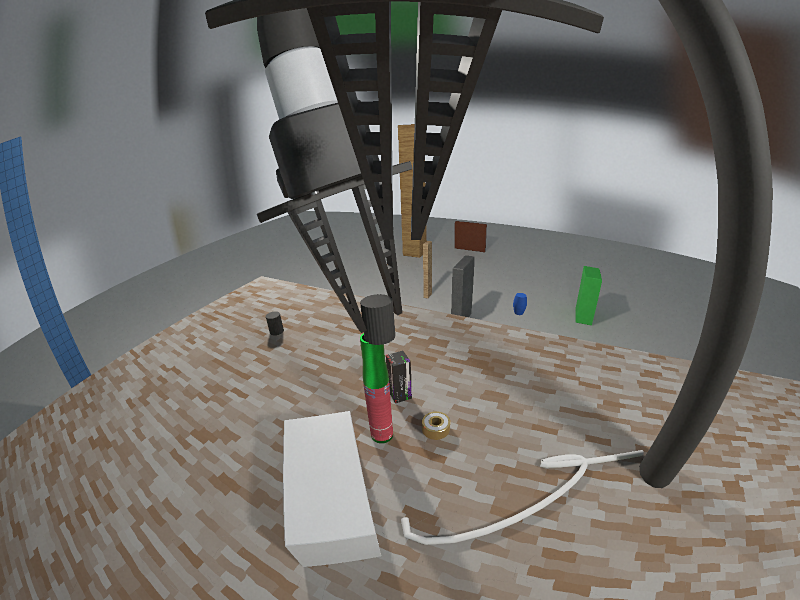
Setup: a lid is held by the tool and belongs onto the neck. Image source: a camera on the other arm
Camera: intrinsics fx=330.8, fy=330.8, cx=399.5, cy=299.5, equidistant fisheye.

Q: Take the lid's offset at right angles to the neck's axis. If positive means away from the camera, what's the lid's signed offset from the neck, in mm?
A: -7.8 mm

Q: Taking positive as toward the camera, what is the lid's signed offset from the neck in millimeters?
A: +7.8 mm

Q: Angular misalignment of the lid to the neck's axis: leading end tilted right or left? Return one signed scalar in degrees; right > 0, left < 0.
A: 1

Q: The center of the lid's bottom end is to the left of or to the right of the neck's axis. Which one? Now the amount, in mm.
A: 6.5 mm right

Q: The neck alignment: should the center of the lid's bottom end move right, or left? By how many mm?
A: 6.5 mm left
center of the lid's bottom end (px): [380, 336]
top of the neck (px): [371, 336]
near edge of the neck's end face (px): [371, 343]
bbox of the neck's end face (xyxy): [359, 330, 383, 343]
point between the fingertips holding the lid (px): [380, 321]
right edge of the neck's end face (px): [383, 335]
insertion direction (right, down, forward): [0.04, 0.89, 0.45]
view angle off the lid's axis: 60 degrees
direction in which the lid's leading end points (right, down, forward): [0.06, 0.91, 0.41]
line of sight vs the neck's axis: 57 degrees
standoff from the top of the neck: 4.4 mm
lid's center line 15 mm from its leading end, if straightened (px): [378, 319]
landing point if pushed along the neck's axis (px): [380, 341]
